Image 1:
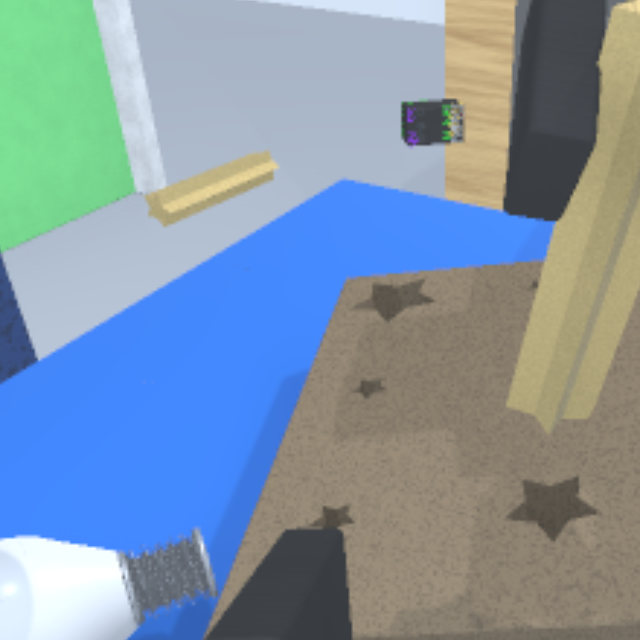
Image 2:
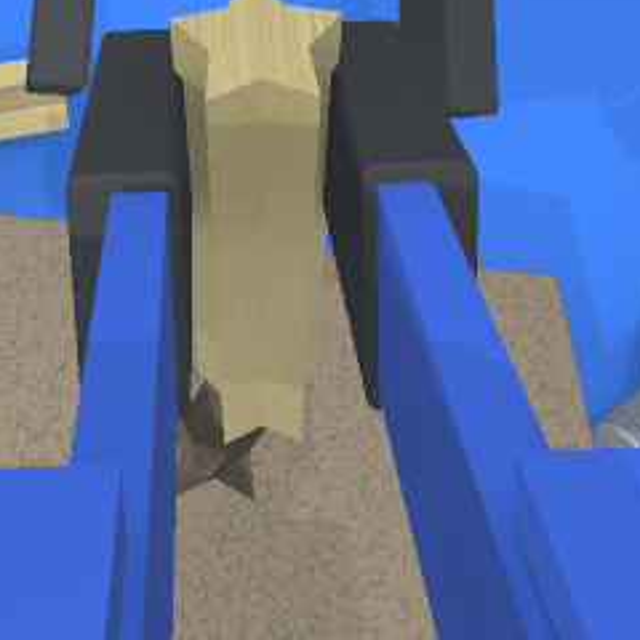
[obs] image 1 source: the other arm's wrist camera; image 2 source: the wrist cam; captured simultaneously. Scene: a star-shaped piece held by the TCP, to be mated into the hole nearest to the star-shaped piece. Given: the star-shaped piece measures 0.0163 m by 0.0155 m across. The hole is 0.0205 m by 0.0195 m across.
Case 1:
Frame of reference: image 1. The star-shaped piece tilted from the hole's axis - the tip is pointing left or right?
left
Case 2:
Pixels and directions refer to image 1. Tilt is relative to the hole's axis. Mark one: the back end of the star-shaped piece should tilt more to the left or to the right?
left
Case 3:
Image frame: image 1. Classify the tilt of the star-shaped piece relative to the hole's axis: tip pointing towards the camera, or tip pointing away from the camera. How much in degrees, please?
away, 10°
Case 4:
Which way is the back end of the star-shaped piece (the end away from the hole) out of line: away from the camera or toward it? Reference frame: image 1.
Toward it
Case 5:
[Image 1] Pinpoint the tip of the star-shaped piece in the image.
(547, 402)
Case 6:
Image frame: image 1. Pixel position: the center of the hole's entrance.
(551, 504)
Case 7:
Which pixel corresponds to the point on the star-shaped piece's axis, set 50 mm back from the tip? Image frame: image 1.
(621, 171)
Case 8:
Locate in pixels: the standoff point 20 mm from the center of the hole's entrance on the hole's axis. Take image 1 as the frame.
(544, 431)
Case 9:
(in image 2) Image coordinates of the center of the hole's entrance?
(215, 434)
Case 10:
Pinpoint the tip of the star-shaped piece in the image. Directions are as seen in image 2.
(258, 388)
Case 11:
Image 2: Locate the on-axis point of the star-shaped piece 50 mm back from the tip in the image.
(258, 180)
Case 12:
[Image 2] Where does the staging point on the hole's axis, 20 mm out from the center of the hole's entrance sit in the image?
(252, 401)
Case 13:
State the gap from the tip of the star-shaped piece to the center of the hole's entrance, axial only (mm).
26.9 mm
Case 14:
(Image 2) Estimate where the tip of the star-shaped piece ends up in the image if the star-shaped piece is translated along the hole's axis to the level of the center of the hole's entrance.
(207, 434)
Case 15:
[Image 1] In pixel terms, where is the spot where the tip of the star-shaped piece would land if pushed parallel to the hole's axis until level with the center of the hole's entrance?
(557, 504)
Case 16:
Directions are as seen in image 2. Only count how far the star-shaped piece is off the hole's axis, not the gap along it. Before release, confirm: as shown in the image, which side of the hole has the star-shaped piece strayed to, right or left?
Left
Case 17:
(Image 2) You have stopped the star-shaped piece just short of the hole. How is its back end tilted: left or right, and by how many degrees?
Left, 17°
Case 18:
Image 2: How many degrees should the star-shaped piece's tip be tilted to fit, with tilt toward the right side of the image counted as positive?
-17°
